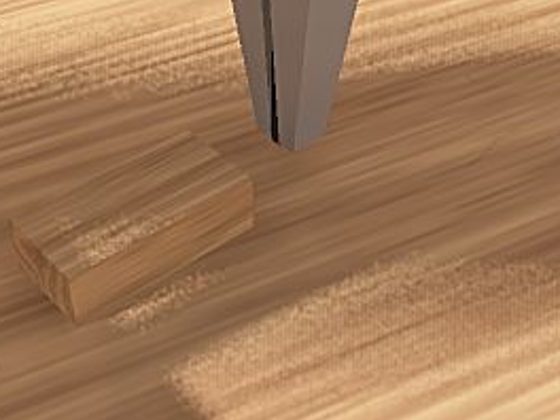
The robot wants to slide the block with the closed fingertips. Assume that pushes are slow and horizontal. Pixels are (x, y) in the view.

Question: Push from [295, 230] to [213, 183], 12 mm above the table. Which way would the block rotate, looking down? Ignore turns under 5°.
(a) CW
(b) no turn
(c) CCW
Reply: c
